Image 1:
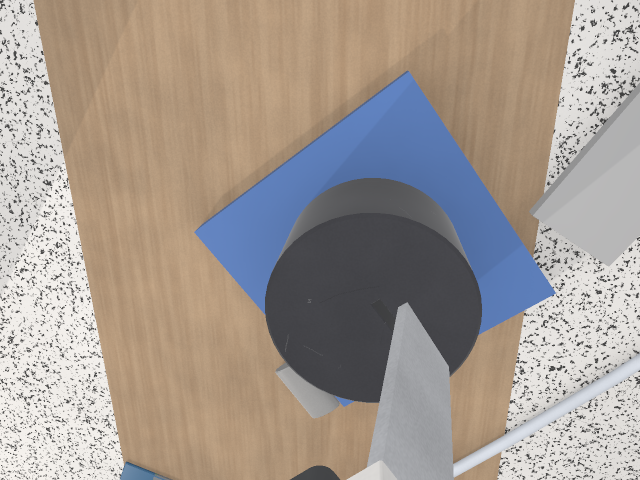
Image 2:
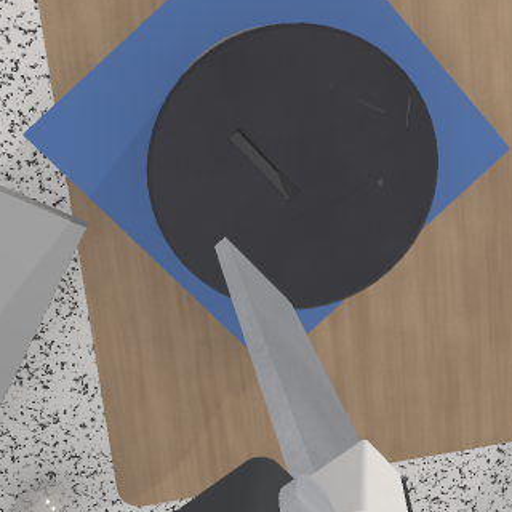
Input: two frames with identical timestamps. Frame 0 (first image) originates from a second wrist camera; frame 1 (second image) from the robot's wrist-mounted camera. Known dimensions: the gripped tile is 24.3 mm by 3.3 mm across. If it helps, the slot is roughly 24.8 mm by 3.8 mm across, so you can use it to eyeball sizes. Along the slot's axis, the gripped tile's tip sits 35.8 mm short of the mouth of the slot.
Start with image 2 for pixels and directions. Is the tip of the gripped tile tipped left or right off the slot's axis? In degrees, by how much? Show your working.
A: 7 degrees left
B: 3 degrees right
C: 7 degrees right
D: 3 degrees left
Tip at (253, 275)
50 mm back along its center line: (312, 413)
If it were straight, that would be at (272, 392)
The difference has a component of 40.2 px right
At about 6.24 px/mm, that's 40.2 / 6.24 = 6.4 mm
Its rear end leans asin(6.4 / 50) = 7° that way, so its tip points left
Final answer: A
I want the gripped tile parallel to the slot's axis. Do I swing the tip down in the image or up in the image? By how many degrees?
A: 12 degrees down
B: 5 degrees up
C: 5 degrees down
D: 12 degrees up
C
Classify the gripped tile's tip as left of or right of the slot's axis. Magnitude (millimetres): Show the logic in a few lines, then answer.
Tip at (253, 275), slot at (264, 165)
Gap along the axis ≈ 35.8 mm
Pushed straight in, it lands at (246, 229)
Its miss has a component of 18.8 px left
Scale that way ≈ 3.51 px/mm
Offset = 18.8 / 3.51 = 5.4 mm
Final answer: 5.4 mm left
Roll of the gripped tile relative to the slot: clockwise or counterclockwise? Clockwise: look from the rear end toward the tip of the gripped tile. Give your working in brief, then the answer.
Across its tip, its midline runs from (248, 279) to (259, 270)
Matched to the slot, that would run from (248, 280) to (258, 270)
So it's rolled about 2° clockwise
Final answer: clockwise
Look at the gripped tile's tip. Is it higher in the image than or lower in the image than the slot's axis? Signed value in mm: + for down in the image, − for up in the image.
18.6
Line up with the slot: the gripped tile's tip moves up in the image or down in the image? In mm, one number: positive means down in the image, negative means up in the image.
-18.6
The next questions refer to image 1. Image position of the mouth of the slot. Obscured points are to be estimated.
(394, 325)
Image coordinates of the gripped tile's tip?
(423, 336)
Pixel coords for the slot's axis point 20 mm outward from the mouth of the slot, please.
(396, 355)
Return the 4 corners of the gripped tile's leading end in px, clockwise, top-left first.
(398, 306), (407, 302), (449, 366), (439, 370)
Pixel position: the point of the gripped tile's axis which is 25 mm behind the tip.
(421, 379)
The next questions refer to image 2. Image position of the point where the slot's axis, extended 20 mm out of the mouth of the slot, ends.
(270, 181)
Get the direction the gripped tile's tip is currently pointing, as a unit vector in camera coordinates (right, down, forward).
[-0.26, -0.26, 0.93]
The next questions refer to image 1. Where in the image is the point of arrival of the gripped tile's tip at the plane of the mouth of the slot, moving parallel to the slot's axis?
(415, 284)
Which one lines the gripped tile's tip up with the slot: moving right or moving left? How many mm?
9.6 mm left
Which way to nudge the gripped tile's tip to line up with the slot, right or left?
left
